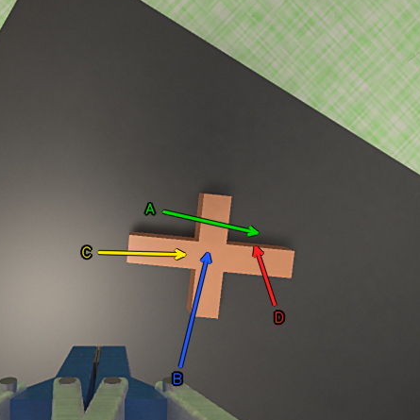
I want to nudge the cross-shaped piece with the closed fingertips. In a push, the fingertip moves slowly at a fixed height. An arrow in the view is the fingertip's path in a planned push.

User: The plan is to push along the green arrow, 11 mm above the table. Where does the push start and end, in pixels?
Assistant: From (163, 211) to (256, 232)

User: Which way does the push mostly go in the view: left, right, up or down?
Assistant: right

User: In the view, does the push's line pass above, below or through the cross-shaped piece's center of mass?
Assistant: Above it

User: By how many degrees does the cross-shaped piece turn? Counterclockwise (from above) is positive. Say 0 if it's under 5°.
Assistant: -47
